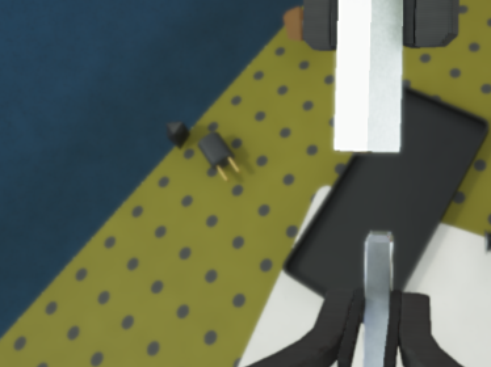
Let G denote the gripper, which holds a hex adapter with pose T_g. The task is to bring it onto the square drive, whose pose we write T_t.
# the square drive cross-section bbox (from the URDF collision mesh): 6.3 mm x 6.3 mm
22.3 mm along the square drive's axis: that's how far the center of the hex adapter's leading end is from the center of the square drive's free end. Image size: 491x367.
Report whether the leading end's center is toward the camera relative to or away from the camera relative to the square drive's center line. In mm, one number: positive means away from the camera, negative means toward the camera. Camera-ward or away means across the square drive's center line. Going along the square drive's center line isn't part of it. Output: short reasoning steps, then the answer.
Leading end at (367, 151), square drive at (379, 233)
Gap along the axis ≈ 22.3 mm
Pushed straight on, it lands at (364, 270)
Its miss has a component of 36.4 px toward the camera
Scale that way ≈ 1.35 px/mm
Offset = 36.4 / 1.35 = 27.0 mm
So: -27.0
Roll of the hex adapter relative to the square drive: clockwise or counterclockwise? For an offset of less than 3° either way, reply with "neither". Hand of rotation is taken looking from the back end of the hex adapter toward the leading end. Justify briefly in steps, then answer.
Across its leading end, its midline runs from (339, 150) to (397, 152)
Matched to the square drive, that would run from (333, 150) to (400, 152)
So it's rolled about 24° clockwise
So: clockwise
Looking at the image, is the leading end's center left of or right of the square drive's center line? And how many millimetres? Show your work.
Leading end at (367, 151), square drive at (379, 233)
Gap along the axis ≈ 22.3 mm
Pushed straight on, it lands at (364, 270)
Its miss has a component of 14.4 px left
Scale that way ≈ 4.65 px/mm
Offset = 14.4 / 4.65 = 3.1 mm
So: left, 3.1 mm
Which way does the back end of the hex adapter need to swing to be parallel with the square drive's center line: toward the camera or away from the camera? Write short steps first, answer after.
If it were straight, the hex adapter would be seen about 85° from end-on
It's seen about 88° from end-on
Its back end leans 88 - 85 = 3° away from the camera, so its leading end points toward the camera
So: toward
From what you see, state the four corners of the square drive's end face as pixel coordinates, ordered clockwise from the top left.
(370, 230), (391, 231), (389, 236), (368, 235)
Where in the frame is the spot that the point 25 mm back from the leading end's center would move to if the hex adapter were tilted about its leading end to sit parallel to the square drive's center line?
(370, 15)
